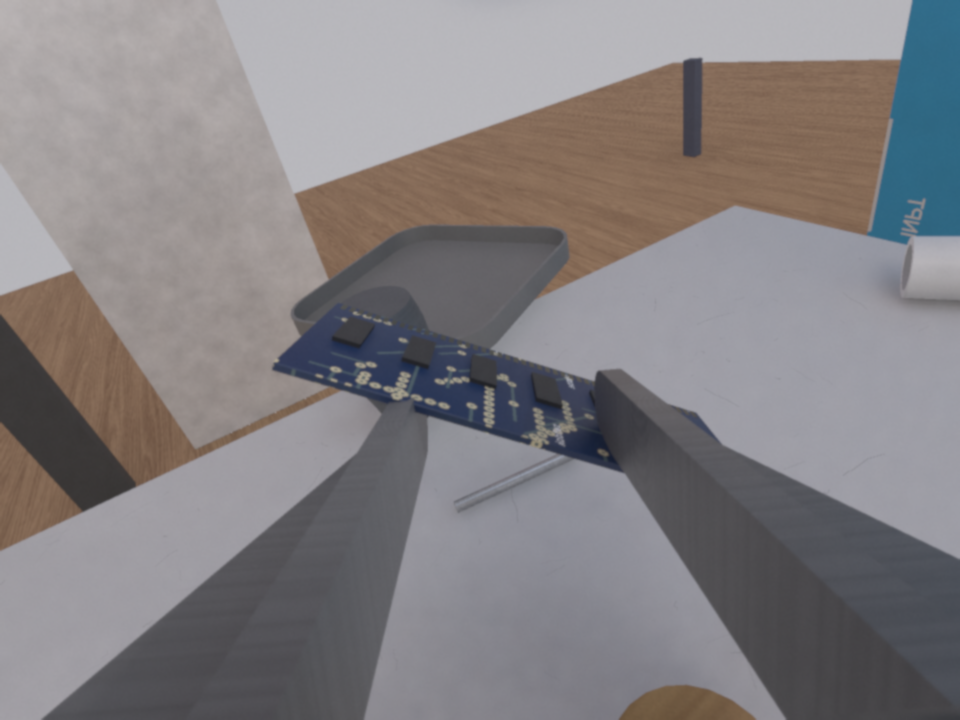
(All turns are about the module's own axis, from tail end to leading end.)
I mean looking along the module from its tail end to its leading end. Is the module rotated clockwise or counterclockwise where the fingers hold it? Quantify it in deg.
Clockwise, 22°
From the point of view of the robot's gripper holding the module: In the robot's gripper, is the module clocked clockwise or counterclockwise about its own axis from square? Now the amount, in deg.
Clockwise, 22°
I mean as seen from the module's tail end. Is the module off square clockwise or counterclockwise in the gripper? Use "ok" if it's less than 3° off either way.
Clockwise
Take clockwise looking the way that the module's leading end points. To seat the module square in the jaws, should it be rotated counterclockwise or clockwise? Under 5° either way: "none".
Counterclockwise
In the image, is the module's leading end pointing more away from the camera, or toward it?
Away
